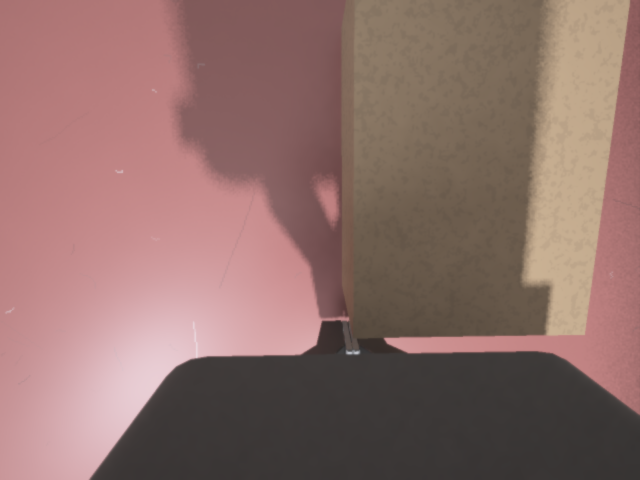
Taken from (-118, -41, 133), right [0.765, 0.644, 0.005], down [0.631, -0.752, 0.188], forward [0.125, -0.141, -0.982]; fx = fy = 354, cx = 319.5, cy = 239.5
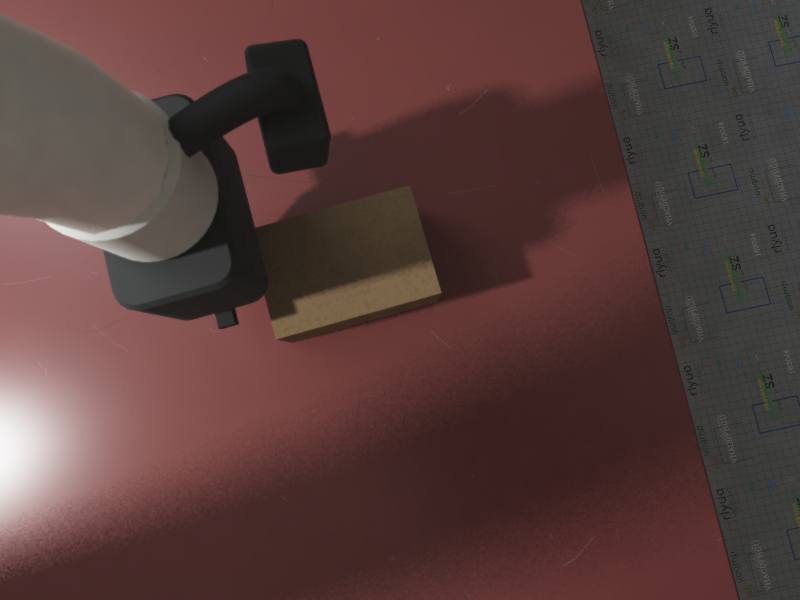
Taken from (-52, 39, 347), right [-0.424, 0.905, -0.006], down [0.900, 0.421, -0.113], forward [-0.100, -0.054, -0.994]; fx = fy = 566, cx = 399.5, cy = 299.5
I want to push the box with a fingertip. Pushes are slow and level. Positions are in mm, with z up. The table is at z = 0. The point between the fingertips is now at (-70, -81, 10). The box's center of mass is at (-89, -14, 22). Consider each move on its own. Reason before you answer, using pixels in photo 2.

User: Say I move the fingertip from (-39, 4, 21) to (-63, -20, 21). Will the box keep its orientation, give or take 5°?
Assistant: Center of mass: (347, 268)
Path: (337, 358) to (319, 303)
Looking along the push, its line passes 22 mm left of the center of mass.
Pushing on the left turns it clockwise.
Answer: No

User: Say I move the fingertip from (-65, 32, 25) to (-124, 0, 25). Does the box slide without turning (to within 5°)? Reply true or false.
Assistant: Center of mass: (347, 268)
Path: (402, 338) to (393, 223)
Looking along the push, its line passes 29 mm right of the center of mass.
Pushing on the right turns it counterclockwise.
Answer: false
